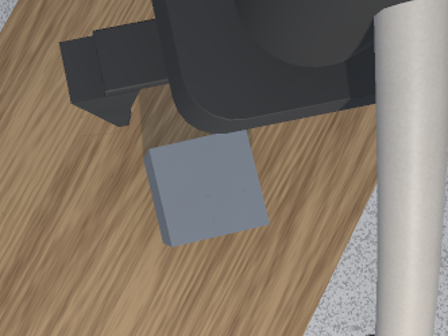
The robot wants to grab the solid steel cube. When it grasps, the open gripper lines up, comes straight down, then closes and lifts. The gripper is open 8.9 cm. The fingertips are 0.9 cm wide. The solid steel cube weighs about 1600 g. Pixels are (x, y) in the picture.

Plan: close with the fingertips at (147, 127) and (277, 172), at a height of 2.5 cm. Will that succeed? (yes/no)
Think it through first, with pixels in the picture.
Way in: clear.
The fingers overlap it by 3.5 cm from their tips.
They meet a corner or a slope.
That's too steep for friction to hold.
Answer: no
